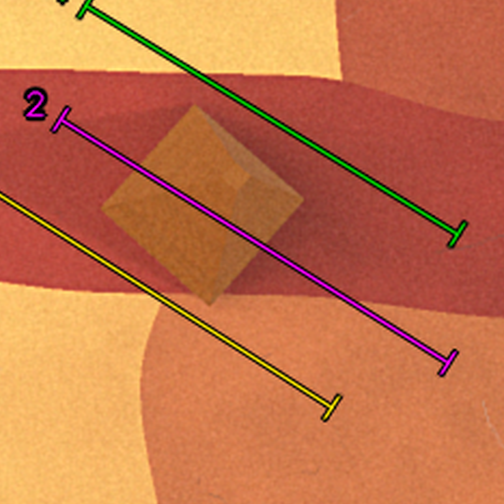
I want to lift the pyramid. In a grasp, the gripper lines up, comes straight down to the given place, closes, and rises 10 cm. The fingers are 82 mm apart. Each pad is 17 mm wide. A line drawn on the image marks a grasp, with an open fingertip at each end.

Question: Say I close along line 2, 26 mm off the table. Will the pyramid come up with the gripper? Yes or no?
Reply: Yes
